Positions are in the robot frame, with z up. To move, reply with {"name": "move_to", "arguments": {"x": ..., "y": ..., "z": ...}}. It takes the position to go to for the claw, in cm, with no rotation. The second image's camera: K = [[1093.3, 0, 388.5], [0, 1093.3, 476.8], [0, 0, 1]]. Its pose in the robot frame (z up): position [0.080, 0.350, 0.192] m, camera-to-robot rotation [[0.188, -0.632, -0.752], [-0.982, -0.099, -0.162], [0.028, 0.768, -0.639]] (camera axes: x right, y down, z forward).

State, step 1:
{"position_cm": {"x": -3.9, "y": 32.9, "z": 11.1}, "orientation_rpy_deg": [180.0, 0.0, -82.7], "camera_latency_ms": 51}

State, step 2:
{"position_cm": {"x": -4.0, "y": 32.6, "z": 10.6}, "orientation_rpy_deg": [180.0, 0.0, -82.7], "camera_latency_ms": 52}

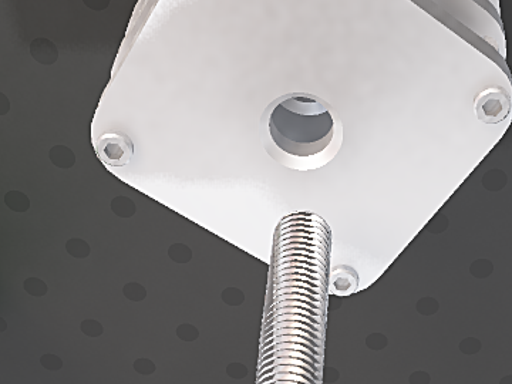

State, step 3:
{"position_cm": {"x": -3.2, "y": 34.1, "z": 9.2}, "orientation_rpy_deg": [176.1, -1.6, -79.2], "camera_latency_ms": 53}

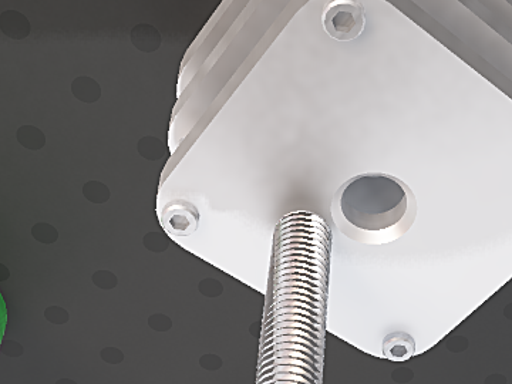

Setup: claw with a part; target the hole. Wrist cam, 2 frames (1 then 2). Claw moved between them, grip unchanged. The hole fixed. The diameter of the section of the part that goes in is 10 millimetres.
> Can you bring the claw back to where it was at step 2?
{"name": "move_to", "arguments": {"x": -4.0, "y": 32.6, "z": 10.6}}
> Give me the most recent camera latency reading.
53 ms
